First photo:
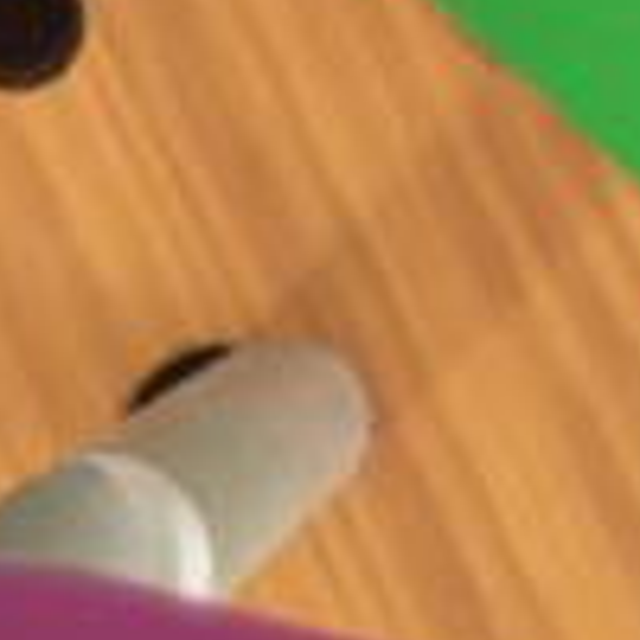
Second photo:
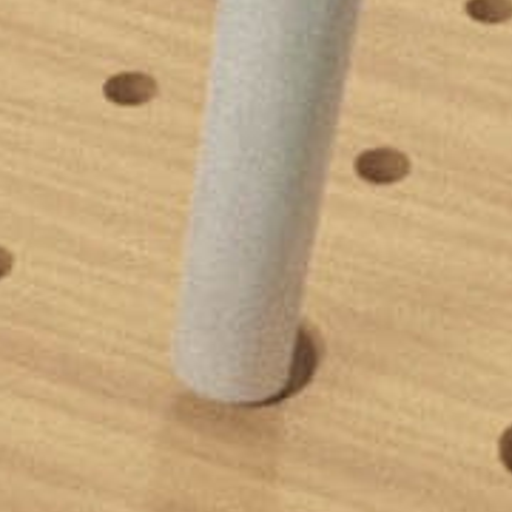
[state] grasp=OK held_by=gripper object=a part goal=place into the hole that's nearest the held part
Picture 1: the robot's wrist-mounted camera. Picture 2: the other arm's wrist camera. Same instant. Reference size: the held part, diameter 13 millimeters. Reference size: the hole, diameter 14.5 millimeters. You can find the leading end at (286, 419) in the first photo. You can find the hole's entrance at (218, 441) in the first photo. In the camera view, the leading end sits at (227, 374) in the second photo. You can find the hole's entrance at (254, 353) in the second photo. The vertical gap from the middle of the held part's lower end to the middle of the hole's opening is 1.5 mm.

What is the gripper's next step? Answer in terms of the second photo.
Tilt the part's tail end 14° left and 7° to the near side, pivoting on its leading end. Move the part 3.2 mm right and 4.3 mm to the far side. Then slide it straight in.
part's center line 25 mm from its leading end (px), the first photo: (221, 470)
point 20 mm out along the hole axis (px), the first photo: (238, 490)
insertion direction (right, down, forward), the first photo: [0.10, -0.23, 0.97]
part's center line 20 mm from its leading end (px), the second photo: (253, 220)
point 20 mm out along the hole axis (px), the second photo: (238, 216)
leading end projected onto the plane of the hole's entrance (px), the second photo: (229, 383)
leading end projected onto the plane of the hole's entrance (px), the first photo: (284, 416)
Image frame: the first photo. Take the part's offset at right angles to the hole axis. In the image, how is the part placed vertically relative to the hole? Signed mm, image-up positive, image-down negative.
+2.0 mm
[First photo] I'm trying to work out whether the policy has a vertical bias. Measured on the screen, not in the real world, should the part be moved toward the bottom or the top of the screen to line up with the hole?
Bottom
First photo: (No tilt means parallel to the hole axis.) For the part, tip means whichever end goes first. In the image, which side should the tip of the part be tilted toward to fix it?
Left
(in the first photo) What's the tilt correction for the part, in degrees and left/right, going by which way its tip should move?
15° left
